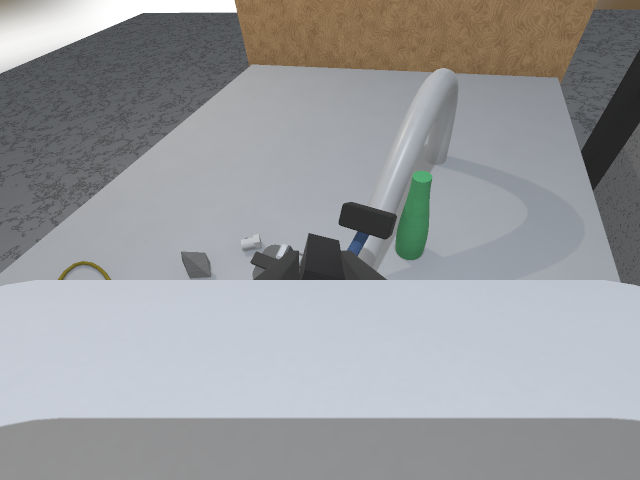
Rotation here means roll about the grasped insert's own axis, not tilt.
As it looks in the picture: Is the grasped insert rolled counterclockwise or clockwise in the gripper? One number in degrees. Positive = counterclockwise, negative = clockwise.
-14
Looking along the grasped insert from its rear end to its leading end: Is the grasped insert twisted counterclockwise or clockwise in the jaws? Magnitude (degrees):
14° clockwise
